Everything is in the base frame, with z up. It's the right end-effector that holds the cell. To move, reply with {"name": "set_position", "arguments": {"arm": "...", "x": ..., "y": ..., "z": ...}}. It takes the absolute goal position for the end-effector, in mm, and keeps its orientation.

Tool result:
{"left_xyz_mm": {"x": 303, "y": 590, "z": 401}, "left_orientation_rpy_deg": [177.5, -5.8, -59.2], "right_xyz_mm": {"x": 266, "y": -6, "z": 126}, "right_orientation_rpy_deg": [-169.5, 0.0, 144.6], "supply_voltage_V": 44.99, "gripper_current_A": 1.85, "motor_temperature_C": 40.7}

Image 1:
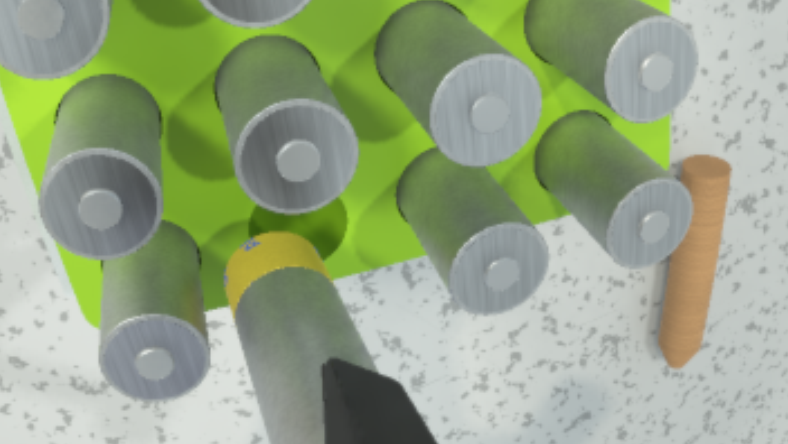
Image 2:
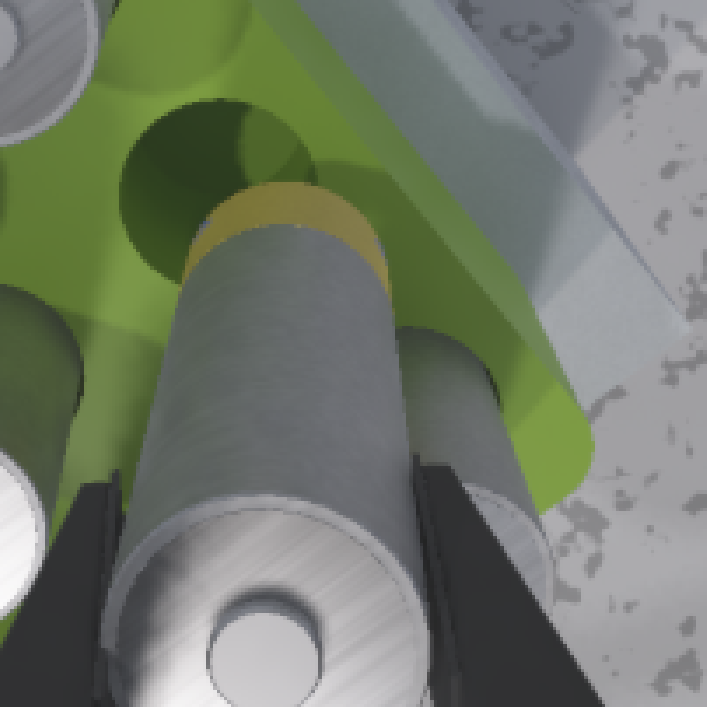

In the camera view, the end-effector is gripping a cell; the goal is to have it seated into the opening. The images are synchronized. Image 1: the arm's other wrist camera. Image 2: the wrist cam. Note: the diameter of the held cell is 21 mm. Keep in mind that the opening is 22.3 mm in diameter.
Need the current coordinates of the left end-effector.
{"x": 303, "y": 590, "z": 401}

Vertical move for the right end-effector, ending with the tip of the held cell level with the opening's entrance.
{"name": "set_position", "arguments": {"arm": "right", "x": 266, "y": -6, "z": 113}}
